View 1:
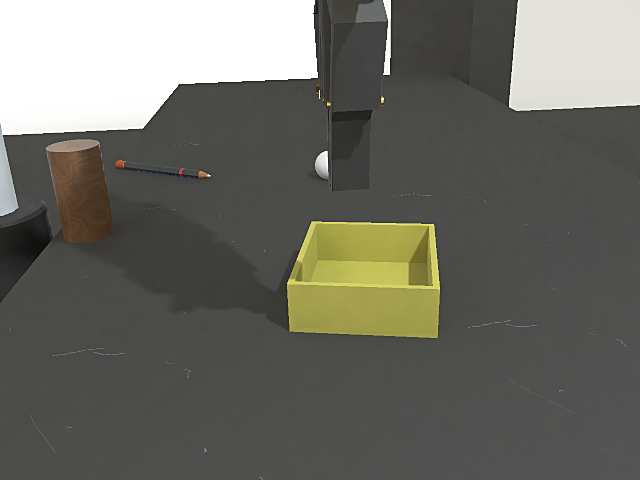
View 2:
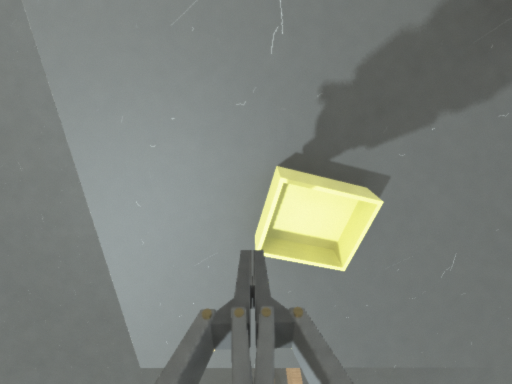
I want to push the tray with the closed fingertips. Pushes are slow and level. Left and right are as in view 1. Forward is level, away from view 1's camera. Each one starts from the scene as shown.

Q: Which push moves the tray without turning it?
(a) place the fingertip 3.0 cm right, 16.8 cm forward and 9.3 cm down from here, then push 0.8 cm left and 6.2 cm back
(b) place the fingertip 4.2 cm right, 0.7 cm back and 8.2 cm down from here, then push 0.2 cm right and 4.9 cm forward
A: (a)
